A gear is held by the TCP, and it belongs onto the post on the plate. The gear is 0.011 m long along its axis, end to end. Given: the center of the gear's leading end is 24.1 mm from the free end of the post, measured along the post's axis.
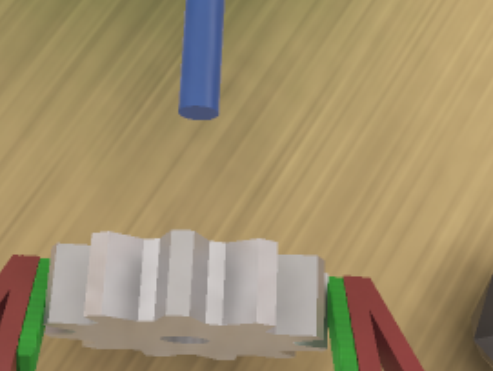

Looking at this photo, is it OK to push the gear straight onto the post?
Yes. It's lined up and straight, so push it straight on.

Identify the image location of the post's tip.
[198, 113]

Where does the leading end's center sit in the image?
[189, 264]

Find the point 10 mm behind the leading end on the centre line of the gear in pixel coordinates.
[185, 333]

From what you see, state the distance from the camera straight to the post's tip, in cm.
15.9 cm

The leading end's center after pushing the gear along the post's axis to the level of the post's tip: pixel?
[198, 113]

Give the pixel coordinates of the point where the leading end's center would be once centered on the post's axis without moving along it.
[189, 264]

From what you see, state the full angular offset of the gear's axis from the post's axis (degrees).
0
